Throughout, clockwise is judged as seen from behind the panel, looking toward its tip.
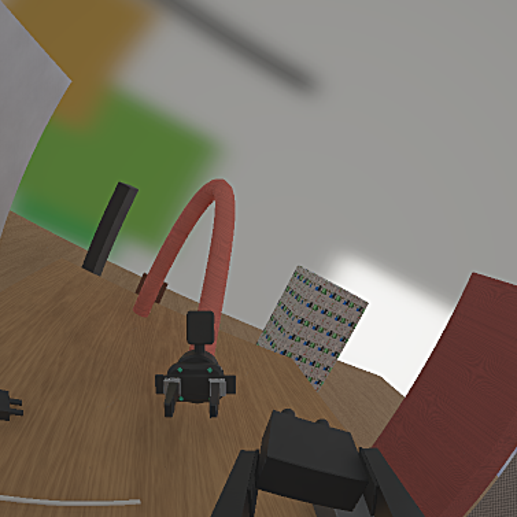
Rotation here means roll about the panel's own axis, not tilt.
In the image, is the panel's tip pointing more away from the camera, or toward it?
away

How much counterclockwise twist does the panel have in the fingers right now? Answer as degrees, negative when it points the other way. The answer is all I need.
-19
